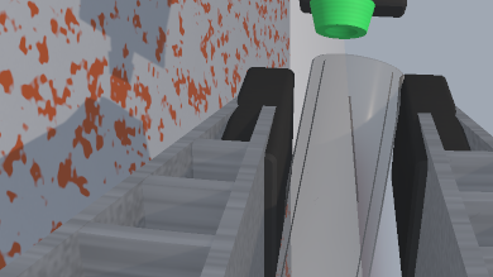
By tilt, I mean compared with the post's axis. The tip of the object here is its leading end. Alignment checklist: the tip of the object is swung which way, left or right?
right

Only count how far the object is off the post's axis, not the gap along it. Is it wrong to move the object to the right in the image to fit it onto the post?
Yes

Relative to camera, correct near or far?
Far

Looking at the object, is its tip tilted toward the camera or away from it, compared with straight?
away

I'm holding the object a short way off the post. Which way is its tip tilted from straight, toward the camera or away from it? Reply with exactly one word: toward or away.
away
